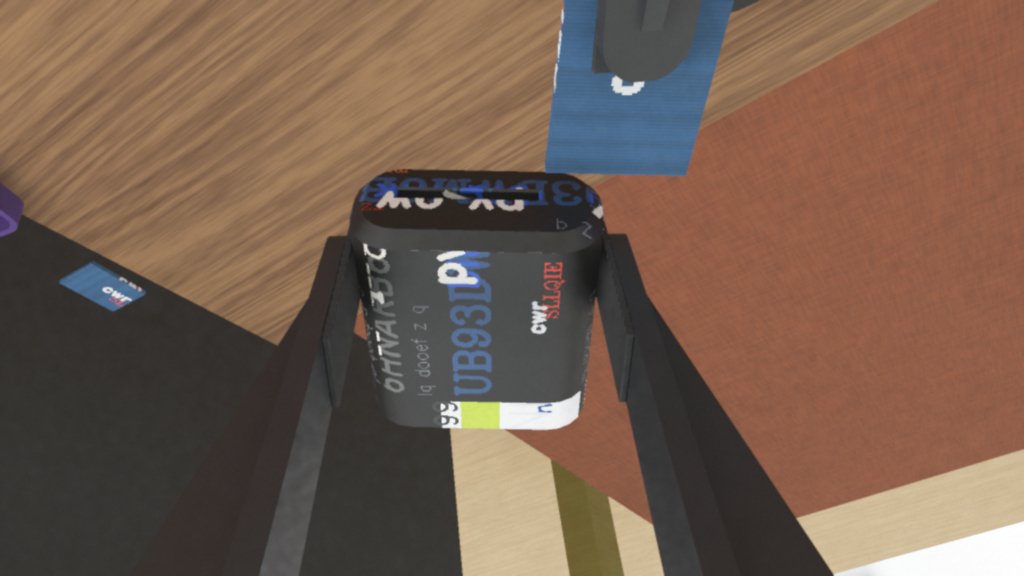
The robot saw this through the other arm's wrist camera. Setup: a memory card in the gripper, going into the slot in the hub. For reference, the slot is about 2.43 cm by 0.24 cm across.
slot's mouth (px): [467, 193]
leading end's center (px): [615, 171]
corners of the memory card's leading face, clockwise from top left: [544, 165], [683, 169], [685, 176], [545, 173]
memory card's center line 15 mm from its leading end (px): [629, 95]
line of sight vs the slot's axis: 54 degrees
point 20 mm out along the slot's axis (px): [464, 88]
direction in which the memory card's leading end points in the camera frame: [-0.06, 0.68, 0.73]
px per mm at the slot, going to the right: 5.9
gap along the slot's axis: 3 mm
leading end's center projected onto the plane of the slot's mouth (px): [613, 187]
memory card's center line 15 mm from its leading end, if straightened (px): [624, 92]
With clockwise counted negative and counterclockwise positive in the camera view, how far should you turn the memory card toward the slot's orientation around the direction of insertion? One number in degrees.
-3°
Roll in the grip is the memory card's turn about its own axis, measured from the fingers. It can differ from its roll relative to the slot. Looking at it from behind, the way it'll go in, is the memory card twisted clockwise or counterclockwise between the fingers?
clockwise
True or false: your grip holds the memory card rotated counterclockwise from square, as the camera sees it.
False
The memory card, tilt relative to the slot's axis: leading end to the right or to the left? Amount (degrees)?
left, 3 degrees
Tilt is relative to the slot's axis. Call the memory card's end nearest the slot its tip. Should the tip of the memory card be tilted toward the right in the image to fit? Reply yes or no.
yes
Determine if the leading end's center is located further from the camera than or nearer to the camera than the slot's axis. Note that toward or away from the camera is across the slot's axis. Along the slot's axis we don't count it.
further
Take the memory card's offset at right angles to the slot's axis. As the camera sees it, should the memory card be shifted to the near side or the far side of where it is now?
the near side
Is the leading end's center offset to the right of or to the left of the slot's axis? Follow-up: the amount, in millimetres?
right, 25 mm
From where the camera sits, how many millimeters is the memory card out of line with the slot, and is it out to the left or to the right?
25 mm, to the right
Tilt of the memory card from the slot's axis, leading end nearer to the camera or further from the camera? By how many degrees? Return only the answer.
further, 4 degrees
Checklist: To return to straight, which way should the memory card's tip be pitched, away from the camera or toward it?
The tip should be pitched 4° toward the camera.
